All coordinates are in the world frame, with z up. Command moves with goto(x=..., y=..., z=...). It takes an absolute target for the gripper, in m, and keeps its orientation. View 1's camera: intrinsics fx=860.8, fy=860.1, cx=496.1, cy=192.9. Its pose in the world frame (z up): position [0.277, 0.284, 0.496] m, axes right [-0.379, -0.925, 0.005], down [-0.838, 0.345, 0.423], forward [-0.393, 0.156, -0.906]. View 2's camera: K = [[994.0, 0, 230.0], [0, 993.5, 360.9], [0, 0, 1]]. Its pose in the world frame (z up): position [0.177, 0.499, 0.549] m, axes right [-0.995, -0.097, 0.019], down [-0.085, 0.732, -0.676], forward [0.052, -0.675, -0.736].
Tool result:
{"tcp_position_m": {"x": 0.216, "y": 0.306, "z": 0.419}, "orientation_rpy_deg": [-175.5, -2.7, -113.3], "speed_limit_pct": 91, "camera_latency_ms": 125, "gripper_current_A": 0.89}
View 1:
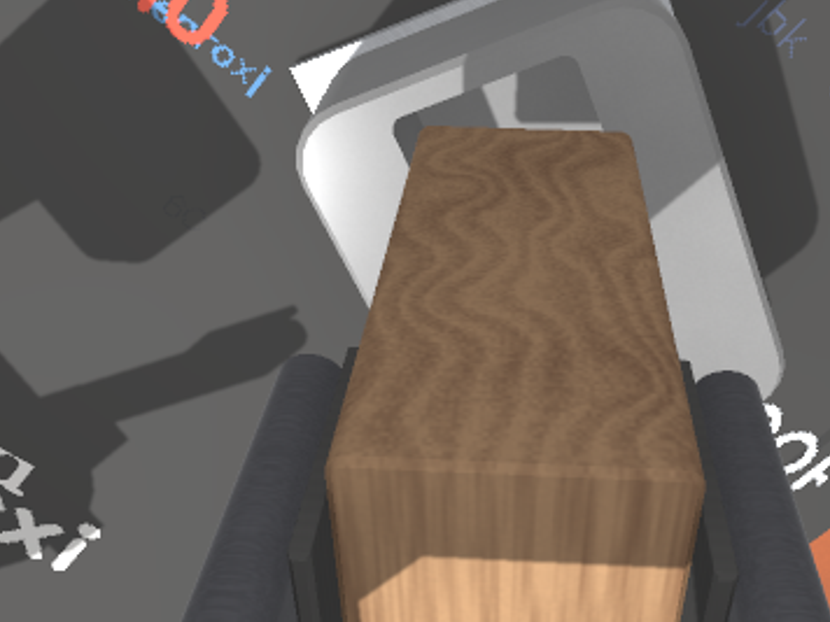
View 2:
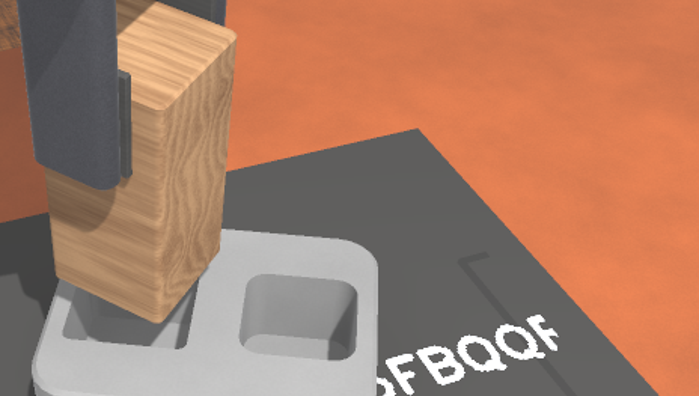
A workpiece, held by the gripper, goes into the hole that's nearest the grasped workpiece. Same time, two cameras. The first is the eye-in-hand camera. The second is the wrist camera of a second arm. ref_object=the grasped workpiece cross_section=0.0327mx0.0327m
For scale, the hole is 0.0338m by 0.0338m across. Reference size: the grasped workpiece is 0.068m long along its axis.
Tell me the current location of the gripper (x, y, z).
{"x": 0.216, "y": 0.306, "z": 0.419}

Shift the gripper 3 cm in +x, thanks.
goto(x=0.246, y=0.306, z=0.419)

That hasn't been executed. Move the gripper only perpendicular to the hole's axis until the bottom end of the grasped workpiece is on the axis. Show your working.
Now at {"x": 0.216, "y": 0.306, "z": 0.419}
Move by {"x": 0.002, "y": 0.000, "z": 0.000}
x: 0.216 + 0.002 = 0.218
y: 0.306 + 0.000 = 0.306
z: 0.419 + 0.000 = 0.419
So: goto(x=0.218, y=0.306, z=0.419)
